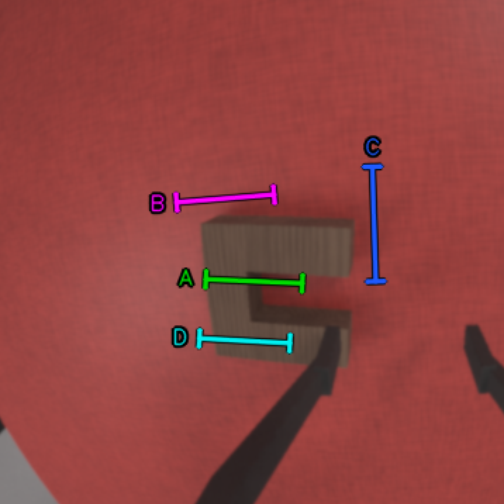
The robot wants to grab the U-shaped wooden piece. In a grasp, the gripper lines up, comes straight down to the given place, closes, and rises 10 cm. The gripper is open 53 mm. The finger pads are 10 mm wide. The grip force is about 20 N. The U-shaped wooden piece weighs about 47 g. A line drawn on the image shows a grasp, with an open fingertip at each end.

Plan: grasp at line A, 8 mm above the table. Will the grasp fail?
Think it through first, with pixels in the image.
Open fingertips: [205, 279] and [302, 283]
Way in: clear.
The fingers overlap it by 13 mm from their tips.
Width at the pads: 21 mm
Once gripped, the pads press on it head-on.
Weight: about 47 g
Center of mass: [272, 290], 22 mm horizontally from the middle of where it's gripped
The pads can hold that.
Answer: No
